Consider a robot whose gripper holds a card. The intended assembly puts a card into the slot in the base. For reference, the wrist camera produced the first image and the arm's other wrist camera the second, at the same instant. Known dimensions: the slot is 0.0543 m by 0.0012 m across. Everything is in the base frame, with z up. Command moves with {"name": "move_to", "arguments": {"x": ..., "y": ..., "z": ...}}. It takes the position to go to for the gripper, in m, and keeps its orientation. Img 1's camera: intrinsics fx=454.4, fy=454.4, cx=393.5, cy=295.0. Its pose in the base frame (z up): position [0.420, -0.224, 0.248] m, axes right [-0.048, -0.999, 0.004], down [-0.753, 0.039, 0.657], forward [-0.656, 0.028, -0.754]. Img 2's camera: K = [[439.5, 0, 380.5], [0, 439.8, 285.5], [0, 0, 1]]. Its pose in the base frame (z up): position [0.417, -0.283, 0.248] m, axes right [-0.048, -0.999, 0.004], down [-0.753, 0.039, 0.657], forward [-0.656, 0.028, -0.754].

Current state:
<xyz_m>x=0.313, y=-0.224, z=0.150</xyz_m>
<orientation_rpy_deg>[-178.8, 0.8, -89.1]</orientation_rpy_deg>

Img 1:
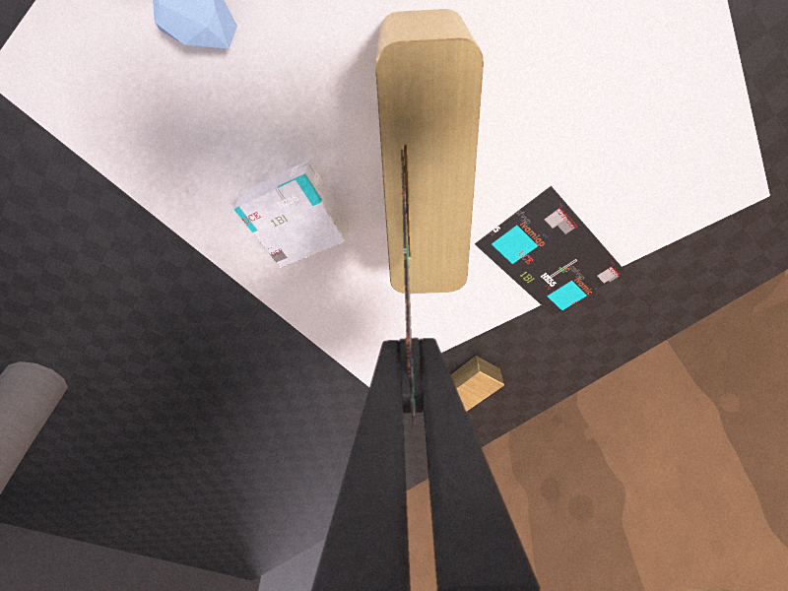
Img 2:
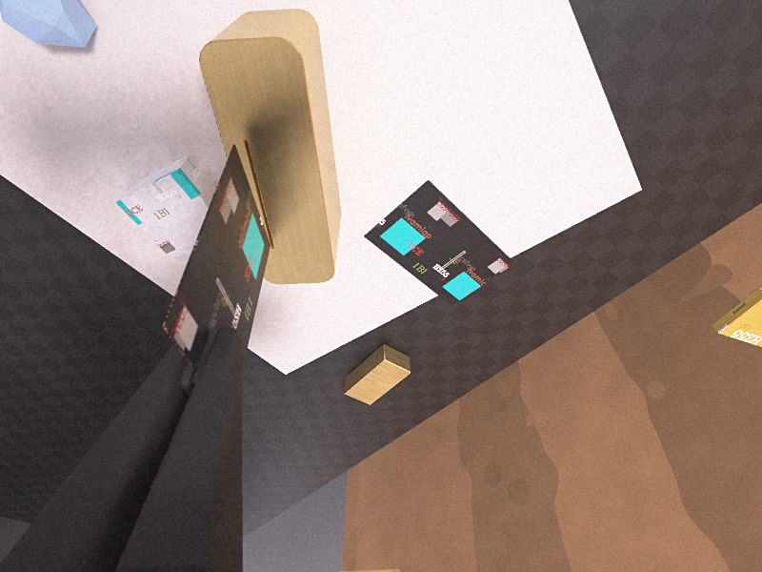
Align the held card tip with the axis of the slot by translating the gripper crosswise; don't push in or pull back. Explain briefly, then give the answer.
Now at x=0.313, y=-0.224, z=0.150
Move by x=-0.003, y=-0.001, z=0.000
x: 0.313 - 0.003 = 0.310
y: -0.224 - 0.001 = -0.225
z: 0.150 + 0.000 = 0.150
Final answer: {"name": "move_to", "arguments": {"x": 0.310, "y": -0.225, "z": 0.150}}
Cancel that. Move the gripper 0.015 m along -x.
{"name": "move_to", "arguments": {"x": 0.298, "y": -0.224, "z": 0.150}}
